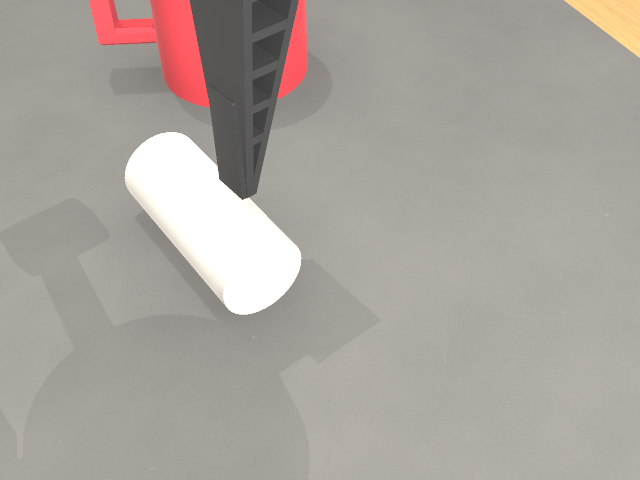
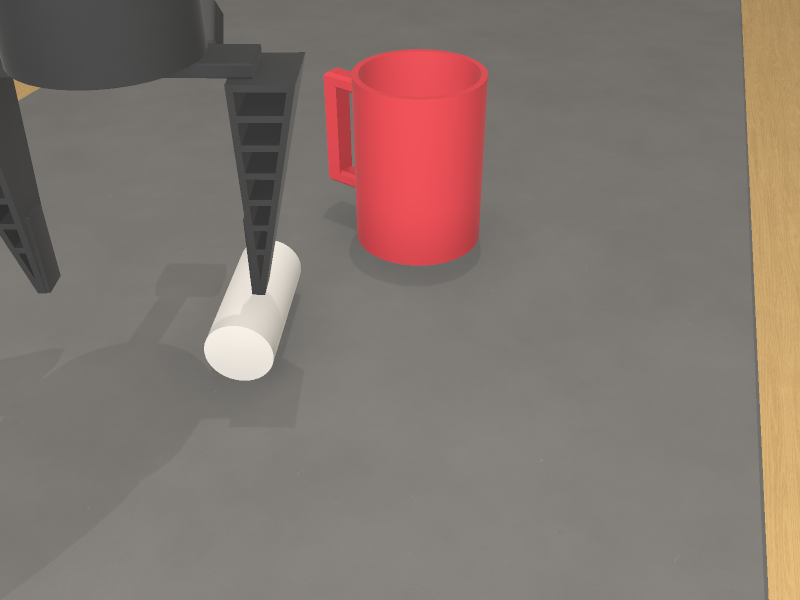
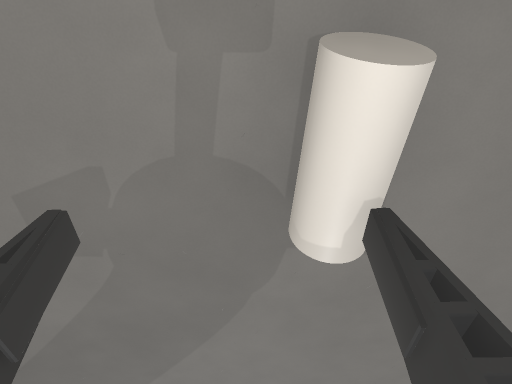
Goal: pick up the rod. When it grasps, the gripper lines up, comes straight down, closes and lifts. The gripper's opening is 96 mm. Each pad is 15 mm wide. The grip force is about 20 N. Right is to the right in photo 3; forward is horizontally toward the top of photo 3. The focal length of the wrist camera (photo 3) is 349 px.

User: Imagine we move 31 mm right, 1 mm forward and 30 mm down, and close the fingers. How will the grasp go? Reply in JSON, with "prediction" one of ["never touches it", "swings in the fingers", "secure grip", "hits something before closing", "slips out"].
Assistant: {"prediction": "secure grip"}

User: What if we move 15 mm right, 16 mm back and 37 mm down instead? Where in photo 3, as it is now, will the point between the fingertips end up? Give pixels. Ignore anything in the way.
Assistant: (262, 193)

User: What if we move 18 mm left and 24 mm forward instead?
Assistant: (151, 164)
